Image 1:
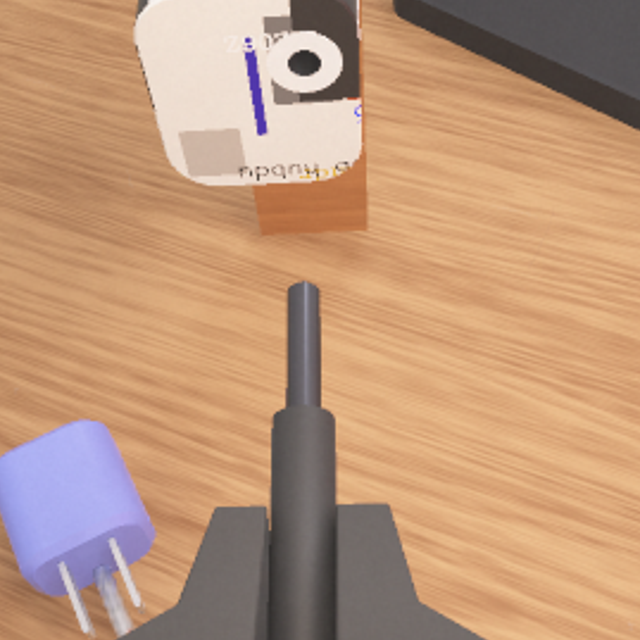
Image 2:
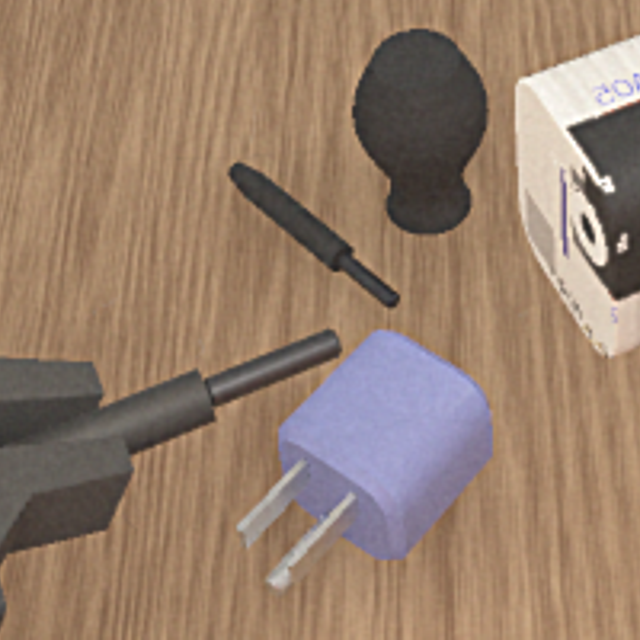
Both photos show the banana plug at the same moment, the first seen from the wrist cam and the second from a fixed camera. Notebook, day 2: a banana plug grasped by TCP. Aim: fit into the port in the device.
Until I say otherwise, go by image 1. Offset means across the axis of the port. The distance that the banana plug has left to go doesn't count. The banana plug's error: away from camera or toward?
Away from the camera.
